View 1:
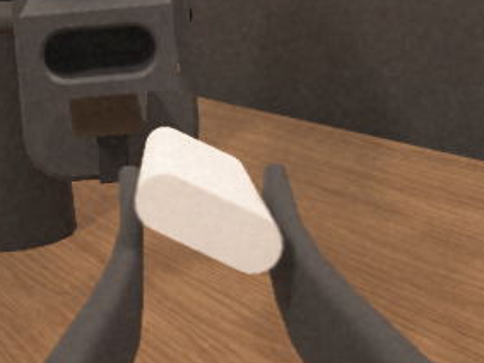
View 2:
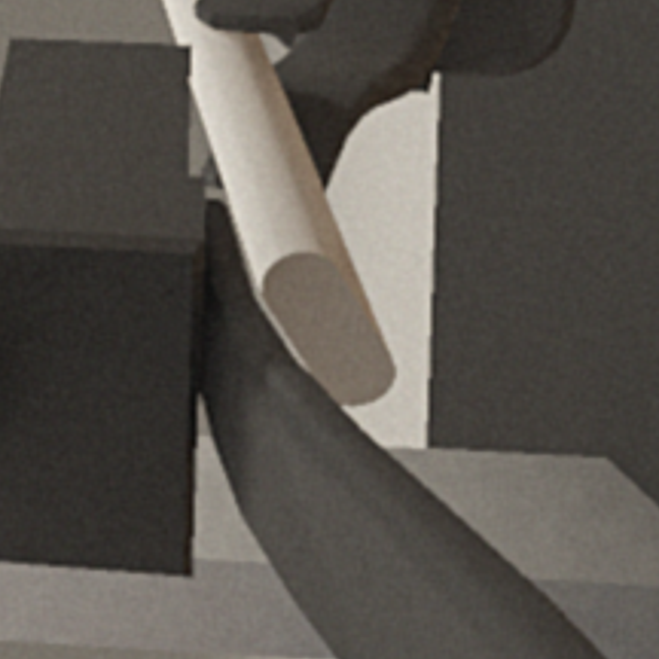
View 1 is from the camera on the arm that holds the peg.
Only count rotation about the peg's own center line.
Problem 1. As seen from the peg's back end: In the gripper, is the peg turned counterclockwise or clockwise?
clockwise

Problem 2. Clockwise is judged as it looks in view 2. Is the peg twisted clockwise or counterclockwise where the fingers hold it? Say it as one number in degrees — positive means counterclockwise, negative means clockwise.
+26

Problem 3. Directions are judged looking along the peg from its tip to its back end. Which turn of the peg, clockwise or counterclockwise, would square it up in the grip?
clockwise
